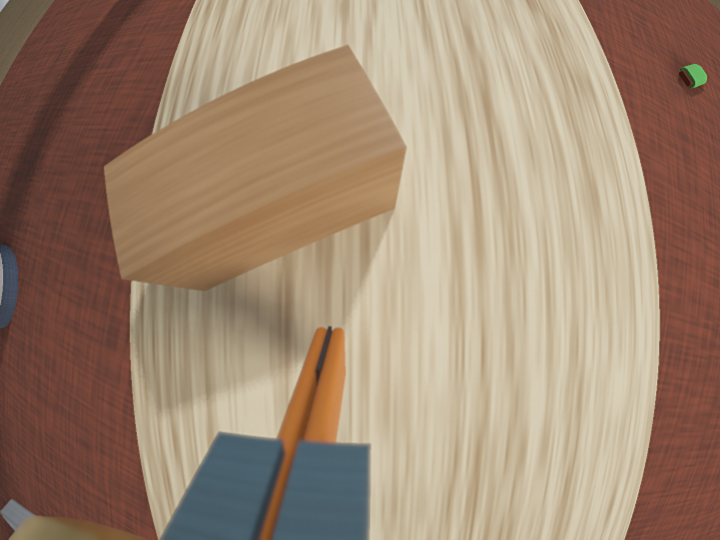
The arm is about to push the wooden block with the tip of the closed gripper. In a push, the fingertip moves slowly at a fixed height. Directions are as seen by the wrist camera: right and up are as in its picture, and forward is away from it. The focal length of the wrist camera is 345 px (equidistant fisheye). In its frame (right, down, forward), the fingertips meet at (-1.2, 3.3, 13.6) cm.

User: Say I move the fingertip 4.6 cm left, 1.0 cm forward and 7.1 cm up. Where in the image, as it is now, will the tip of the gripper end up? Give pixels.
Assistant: (233, 187)

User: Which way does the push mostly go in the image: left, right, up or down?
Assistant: up

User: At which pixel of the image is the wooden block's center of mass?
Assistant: (258, 184)

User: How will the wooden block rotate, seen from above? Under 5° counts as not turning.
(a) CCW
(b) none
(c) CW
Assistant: c
